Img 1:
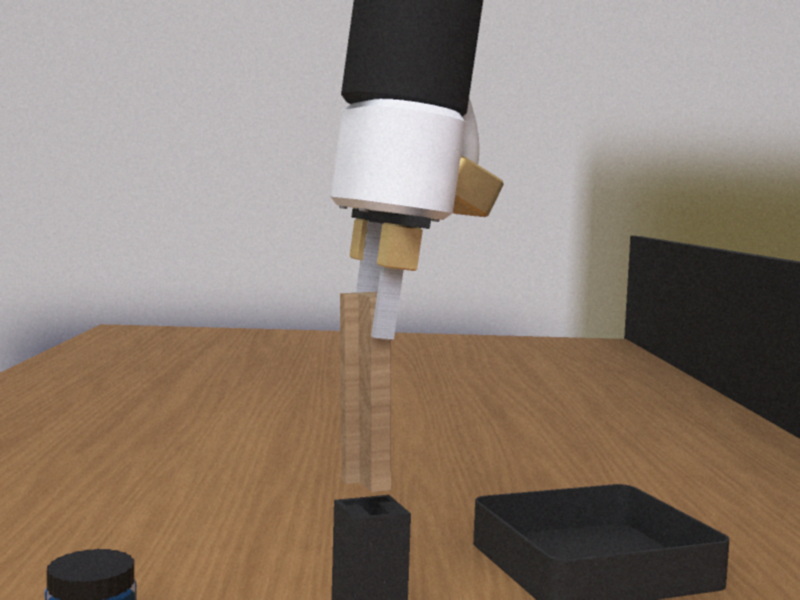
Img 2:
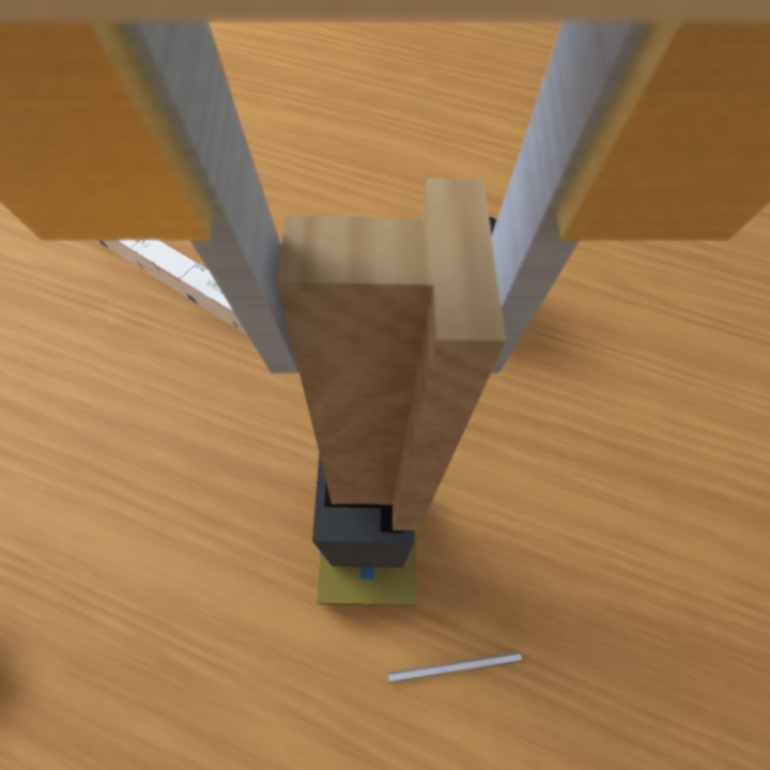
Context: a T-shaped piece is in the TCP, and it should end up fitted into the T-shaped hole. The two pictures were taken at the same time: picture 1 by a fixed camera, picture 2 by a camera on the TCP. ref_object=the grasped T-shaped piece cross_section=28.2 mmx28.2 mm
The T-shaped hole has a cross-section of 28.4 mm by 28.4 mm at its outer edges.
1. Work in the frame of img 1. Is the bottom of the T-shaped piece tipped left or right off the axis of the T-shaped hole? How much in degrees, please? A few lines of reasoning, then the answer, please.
Bottom at [372, 483]
50 mm back along its center line: [372, 399]
If it were straight, that would be at [375, 399]
The difference has a component of 3.0 px left
At about 1.74 px/mm, that's 3.0 / 1.74 = 1.7 mm
Its top leans asin(1.7 / 50) = 2° that way, so its bottom points right
=> 2° right
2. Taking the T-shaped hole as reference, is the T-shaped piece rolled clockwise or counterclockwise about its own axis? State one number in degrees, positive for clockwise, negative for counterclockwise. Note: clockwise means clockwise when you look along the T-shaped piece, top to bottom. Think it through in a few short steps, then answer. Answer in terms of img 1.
Across its bottom, its midline runs from [349, 486] to [394, 481]
Matched to the T-shaped hole, that would run from [349, 486] to [395, 481]
So it's rolled about 1° counterclockwise
=> -1
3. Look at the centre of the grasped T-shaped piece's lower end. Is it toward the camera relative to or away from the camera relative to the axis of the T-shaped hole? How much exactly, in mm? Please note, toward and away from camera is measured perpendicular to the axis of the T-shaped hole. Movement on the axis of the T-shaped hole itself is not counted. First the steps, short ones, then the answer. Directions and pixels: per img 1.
Img 1: bottom at [372, 483], T-shaped hole at [371, 506]
Img 2: bottom at [375, 486], T-shaped hole at [364, 491]
Let g be the gap along the axis, d the offset away from img 1's camera, and s the offset to the right in img 1
s ≈ 0.0 mm
In img 1 it looks 12.8 mm out along the axis: 0.95 g + 0.32 d = 12.8
In img 2 it looks 3.5 mm across the axis (right is positive): 0.89 d - 0.46 s = 3.5
Solving: g = 12.1 mm, d = 3.9 mm
=> 3.9 mm away
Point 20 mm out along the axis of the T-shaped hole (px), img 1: [372, 472]
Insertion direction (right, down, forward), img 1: [-0.03, 0.99, 0.11]
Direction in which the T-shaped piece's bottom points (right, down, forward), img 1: [0.00, 0.99, 0.11]
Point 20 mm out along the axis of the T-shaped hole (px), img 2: [363, 475]
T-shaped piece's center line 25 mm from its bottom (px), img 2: [376, 461]
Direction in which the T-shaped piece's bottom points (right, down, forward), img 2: [-0.03, 0.47, 0.88]
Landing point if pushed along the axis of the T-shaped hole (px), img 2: [375, 495]
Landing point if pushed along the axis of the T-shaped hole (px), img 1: [371, 504]
